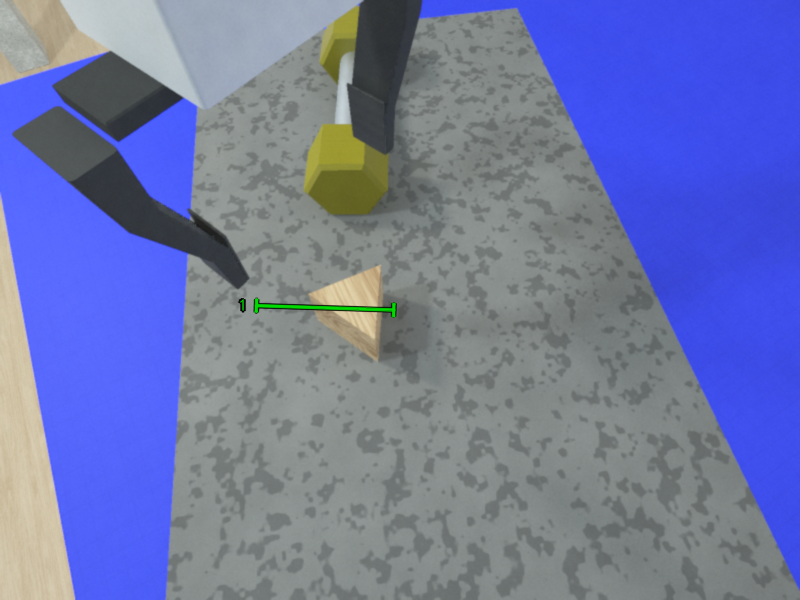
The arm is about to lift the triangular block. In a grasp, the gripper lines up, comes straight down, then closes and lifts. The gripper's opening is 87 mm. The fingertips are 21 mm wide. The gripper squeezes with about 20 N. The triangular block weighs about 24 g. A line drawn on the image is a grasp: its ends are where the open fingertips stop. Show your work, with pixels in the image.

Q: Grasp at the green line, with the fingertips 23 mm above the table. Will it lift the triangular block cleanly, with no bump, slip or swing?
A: Open fingertips: (256, 305) and (393, 310)
Way in: clear.
The fingers overlap it by 13 mm from their tips.
Width at the pads: 42 mm
Once gripped, the pads press on it head-on.
Weight: about 24 g
Center of mass: (357, 312), 5 mm horizontally from the middle of where it's gripped
The pads can hold that.
Answer: Yes
